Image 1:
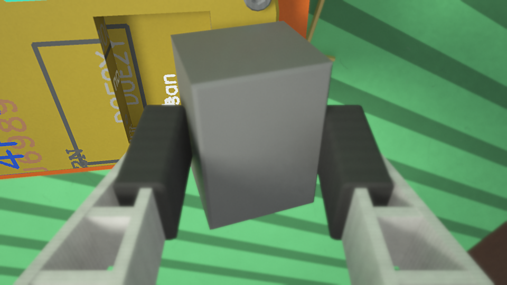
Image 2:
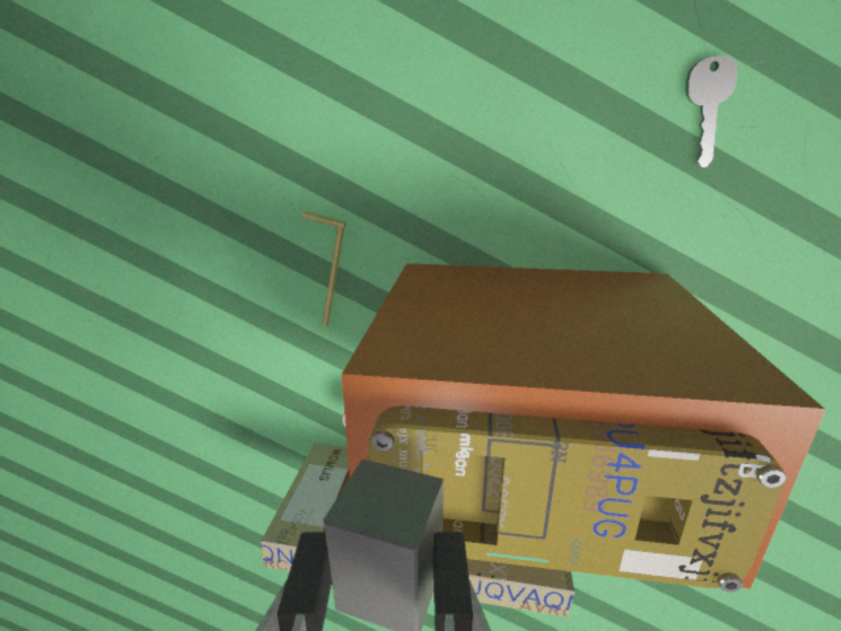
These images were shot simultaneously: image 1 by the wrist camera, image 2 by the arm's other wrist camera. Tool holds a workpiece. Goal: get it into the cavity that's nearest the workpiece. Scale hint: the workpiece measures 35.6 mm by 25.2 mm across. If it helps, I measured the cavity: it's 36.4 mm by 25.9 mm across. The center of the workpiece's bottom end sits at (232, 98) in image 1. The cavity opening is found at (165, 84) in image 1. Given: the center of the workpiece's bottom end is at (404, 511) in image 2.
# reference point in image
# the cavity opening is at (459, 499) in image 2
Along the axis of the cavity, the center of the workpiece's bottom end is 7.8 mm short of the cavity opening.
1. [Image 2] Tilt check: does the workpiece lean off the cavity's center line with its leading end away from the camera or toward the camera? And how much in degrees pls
2.8° toward
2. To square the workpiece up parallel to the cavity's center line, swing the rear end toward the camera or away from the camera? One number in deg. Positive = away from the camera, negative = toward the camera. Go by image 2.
-2.8
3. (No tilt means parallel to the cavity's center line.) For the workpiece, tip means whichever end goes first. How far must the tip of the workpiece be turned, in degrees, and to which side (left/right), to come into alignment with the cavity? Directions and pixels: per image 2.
10.4 degrees, left
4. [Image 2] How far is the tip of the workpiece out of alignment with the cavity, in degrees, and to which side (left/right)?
10.4 degrees, right
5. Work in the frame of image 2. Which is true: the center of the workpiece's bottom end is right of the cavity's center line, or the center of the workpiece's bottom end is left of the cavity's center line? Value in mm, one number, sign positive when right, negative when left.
-16.5
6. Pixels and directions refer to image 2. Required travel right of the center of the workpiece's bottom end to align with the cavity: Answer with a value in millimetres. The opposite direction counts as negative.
16.5
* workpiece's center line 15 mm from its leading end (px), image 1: (251, 131)
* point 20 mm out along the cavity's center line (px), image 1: (160, 130)
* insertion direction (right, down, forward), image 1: [-0.14, -0.62, 0.77]
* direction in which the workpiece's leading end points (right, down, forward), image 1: [-0.32, -0.57, 0.75]
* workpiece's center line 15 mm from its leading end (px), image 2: (385, 553)
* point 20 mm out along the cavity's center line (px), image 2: (455, 554)
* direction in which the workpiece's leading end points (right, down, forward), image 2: [0.32, -0.40, 0.86]
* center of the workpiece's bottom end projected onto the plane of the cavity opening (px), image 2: (408, 492)
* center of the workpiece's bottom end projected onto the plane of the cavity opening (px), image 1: (229, 82)
